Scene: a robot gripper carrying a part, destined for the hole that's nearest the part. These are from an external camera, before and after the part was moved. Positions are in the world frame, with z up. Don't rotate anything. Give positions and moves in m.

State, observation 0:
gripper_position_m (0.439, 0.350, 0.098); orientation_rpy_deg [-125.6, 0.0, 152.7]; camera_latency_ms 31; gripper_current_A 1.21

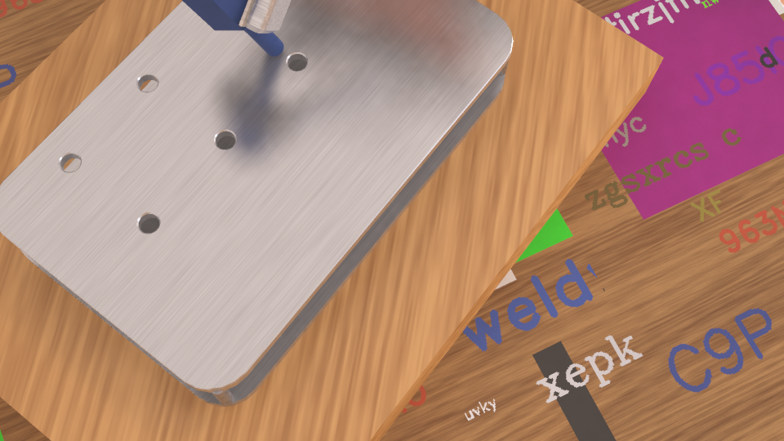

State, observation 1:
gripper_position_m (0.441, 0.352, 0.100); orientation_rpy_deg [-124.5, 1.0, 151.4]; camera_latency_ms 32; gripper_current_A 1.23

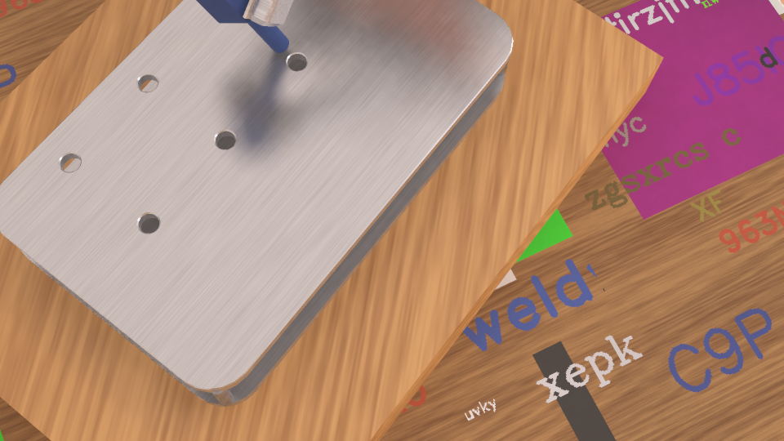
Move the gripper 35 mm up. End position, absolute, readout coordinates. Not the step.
(0.441, 0.352, 0.135)

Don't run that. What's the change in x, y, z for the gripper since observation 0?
(0.002, 0.002, 0.002)

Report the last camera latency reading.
32 ms
